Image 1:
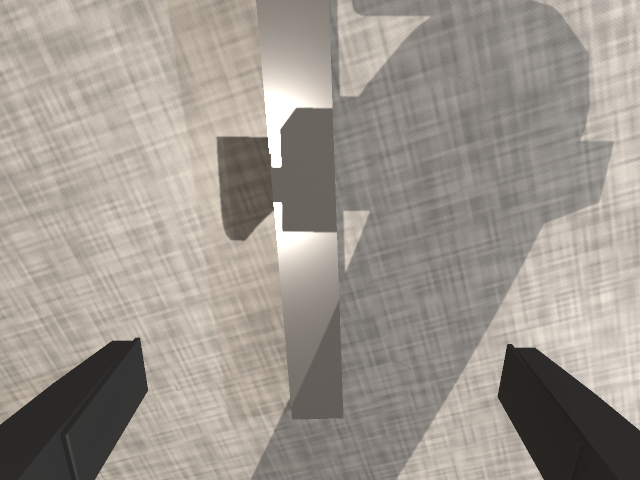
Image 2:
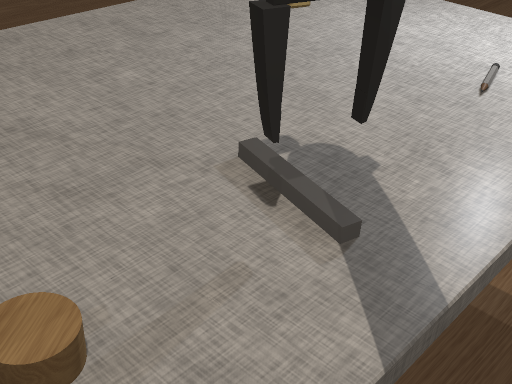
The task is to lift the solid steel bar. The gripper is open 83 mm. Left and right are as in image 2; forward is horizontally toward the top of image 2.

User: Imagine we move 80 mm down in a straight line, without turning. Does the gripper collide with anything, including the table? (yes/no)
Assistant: yes
